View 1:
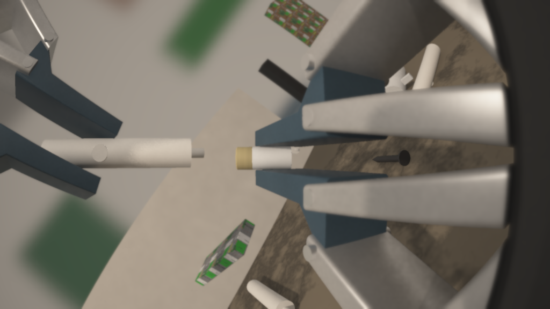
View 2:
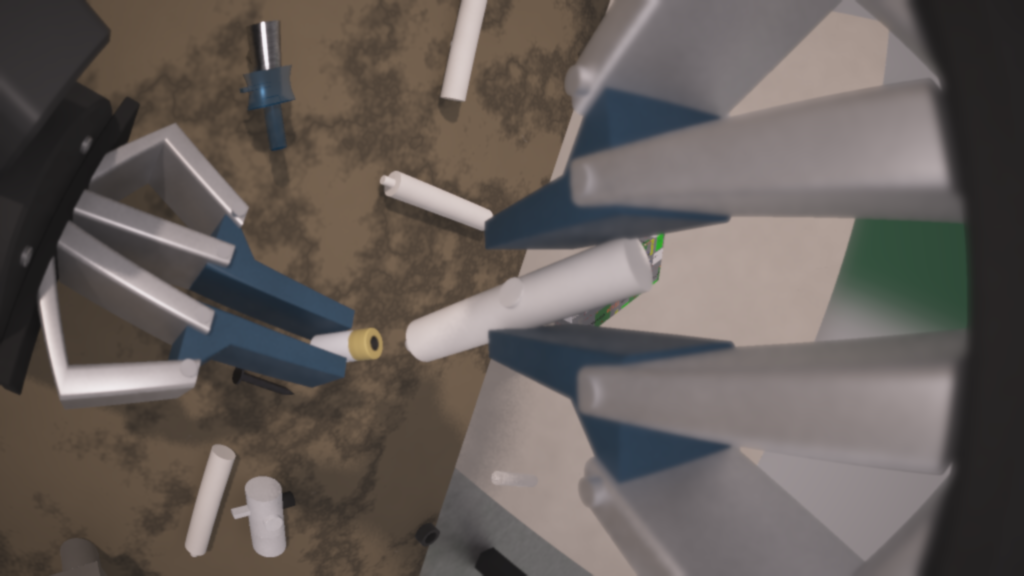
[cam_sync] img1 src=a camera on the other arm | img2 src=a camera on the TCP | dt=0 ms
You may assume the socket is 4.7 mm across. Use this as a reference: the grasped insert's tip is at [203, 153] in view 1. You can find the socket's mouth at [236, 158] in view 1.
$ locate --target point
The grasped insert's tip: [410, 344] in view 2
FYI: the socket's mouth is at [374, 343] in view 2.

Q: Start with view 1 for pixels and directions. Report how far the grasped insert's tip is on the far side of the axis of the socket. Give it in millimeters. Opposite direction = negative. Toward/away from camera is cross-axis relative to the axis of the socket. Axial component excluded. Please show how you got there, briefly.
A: View 1: leading end at [203, 153], socket at [236, 158]
View 2: leading end at [410, 344], socket at [374, 343]
Let g be the gap along the axis, d the offset away from view 1's camera, and s the offset downward in view 1
s ≈ -2.6 mm
In view 1 it looks 14.9 mm out along the axis: 0.99 g - 0.1 d = 14.9
In view 2 it looks 10.9 mm out along the axis: 0.82 g + 0.51 d + 0.25 s = 10.9
Solving: g = 14.9 mm, d = -1.3 mm
Answer: -1.3
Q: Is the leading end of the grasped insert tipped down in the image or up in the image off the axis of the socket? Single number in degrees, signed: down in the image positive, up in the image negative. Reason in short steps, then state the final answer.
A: Leading end at [203, 153]
50 mm back along its center line: [94, 153]
If it were straight, that would be at [110, 154]
The difference has a component of 1.3 px up in the image
At about 2.16 px/mm, that's 1.3 / 2.16 = 0.6 mm
Its rear end leans asin(0.6 / 50) = 1° that way, so its leading end points down in the image
Answer: 1
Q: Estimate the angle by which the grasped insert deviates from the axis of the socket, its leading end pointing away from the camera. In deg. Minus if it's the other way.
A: 22
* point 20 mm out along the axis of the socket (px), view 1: [193, 159]
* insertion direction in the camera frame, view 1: [1.00, -0.01, 0.06]
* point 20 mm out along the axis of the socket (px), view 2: [428, 336]
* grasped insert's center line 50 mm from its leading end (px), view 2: [543, 296]
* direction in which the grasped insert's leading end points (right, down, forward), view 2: [-0.76, 0.29, 0.58]
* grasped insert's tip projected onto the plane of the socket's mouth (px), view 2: [371, 349]
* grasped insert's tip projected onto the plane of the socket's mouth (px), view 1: [236, 152]
